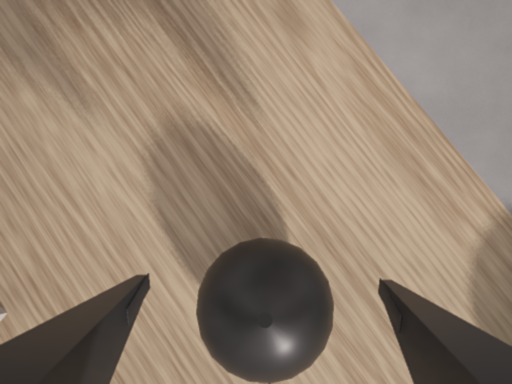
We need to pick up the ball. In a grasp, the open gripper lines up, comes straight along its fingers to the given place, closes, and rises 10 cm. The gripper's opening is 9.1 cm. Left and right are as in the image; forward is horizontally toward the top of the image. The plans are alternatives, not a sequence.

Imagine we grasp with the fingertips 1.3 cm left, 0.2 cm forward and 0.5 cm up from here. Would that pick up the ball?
No

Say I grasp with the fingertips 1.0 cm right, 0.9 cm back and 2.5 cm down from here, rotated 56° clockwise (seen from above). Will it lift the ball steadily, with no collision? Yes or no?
Yes

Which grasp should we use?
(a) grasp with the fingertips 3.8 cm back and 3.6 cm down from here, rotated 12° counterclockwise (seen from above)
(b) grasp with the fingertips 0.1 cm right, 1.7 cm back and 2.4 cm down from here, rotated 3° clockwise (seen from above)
(b)

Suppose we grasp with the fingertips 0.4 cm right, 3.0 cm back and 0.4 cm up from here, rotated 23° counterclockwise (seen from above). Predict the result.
The fingers miss it, and close on air.

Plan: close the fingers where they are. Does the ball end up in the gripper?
No.

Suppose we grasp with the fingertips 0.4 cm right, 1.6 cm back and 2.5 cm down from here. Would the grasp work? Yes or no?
Yes
